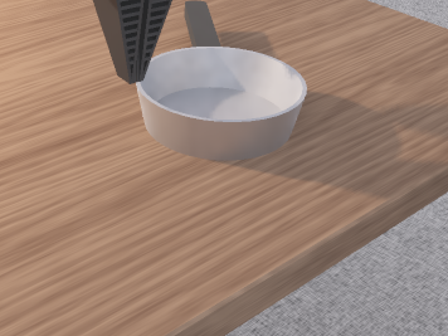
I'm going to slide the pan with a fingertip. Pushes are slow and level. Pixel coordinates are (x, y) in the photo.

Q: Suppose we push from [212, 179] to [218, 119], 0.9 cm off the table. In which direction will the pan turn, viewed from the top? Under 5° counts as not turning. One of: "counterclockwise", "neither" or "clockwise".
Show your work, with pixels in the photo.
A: In the photo, it goes mostly up.
The center of mass is at [217, 102].
The push's line passes through the center of mass.
Pushing up, through the center of mass, slides it with almost no turn.
Answer: neither
